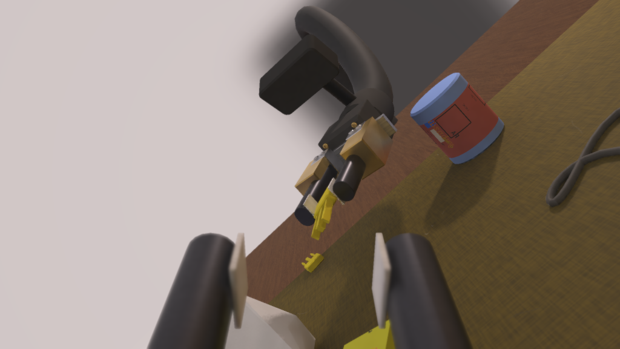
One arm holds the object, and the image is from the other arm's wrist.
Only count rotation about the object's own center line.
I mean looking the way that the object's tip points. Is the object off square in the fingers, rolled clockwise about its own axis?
Yes
